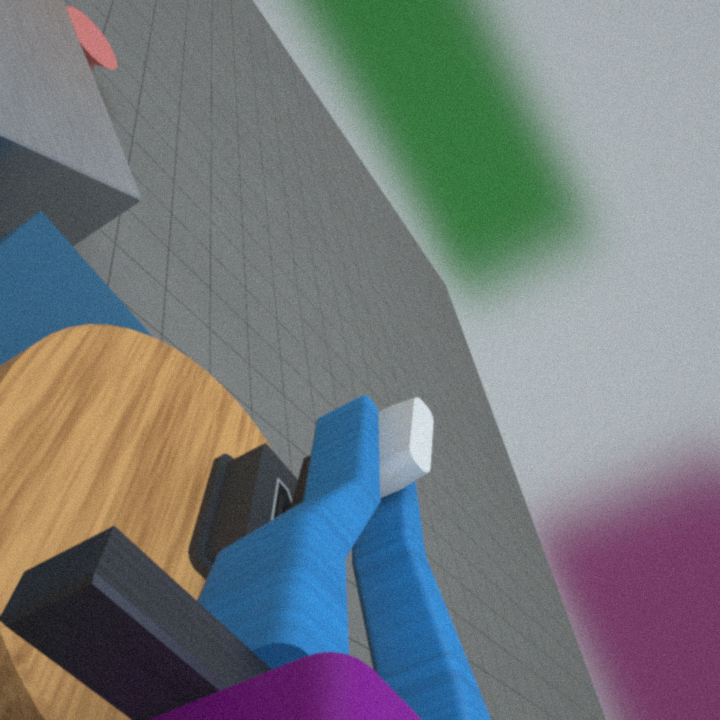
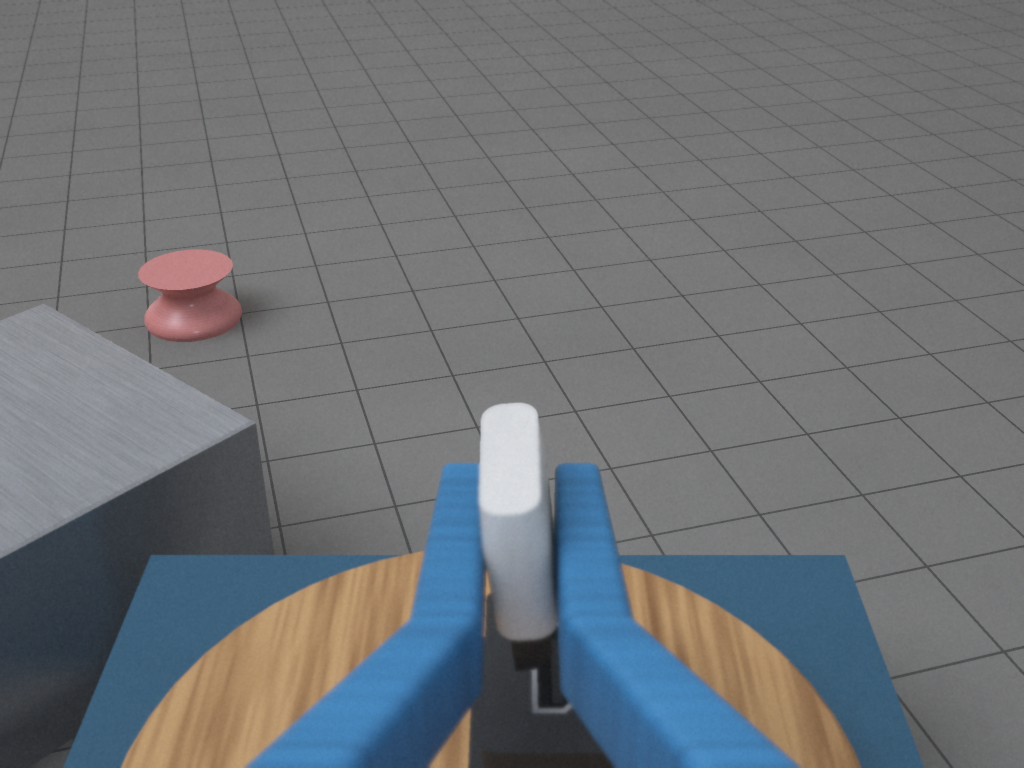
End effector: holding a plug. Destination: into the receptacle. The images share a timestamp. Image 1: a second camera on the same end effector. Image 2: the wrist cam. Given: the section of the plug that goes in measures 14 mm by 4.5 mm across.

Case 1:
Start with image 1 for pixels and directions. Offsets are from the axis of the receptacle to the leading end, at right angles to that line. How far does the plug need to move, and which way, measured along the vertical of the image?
2.4 mm toward the bottom
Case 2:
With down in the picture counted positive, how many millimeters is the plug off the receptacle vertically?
-2.4 mm
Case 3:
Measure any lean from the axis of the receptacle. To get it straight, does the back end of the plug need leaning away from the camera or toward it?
Away from the camera
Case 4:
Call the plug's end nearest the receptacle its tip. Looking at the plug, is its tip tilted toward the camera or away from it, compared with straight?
away
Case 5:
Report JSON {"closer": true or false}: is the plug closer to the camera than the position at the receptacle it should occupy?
{"closer": true}
